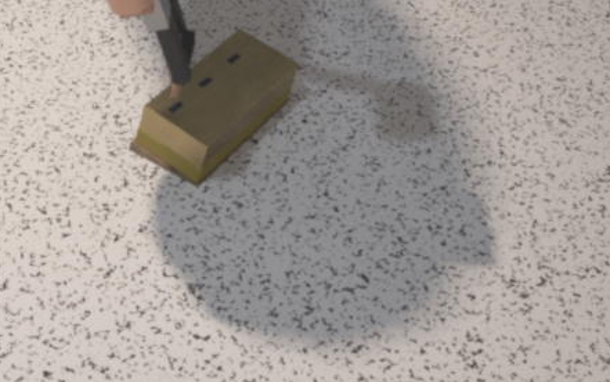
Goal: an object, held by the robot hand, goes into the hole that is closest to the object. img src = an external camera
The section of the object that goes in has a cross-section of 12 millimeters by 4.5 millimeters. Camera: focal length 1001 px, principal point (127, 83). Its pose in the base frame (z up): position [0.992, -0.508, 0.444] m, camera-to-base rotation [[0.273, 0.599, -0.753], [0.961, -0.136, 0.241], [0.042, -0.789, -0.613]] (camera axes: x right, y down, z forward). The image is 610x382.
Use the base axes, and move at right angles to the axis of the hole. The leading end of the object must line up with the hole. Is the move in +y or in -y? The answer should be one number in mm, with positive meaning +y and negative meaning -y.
1.5
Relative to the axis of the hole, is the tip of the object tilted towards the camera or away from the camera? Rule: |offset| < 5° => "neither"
neither
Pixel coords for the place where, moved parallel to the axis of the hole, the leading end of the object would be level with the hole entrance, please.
(171, 103)
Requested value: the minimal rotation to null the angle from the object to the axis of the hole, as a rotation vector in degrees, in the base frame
[0, 0, 0]
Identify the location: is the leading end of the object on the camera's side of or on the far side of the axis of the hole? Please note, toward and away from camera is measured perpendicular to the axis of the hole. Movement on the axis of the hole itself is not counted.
far side
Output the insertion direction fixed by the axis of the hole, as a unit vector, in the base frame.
[-0.11, -0.08, -0.99]
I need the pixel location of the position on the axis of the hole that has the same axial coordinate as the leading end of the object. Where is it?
(178, 94)
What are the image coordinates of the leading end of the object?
(174, 91)
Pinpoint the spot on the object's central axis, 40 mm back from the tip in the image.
(186, 43)
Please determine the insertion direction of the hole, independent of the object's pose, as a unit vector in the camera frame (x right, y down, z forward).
[-0.15, 0.73, 0.67]
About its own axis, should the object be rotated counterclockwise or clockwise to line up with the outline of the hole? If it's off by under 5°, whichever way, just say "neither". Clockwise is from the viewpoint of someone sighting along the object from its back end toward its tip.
clockwise
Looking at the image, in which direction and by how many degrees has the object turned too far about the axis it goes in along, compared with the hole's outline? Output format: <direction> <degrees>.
counterclockwise 33
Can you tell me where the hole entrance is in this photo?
(175, 106)
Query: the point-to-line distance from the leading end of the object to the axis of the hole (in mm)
3.8 mm
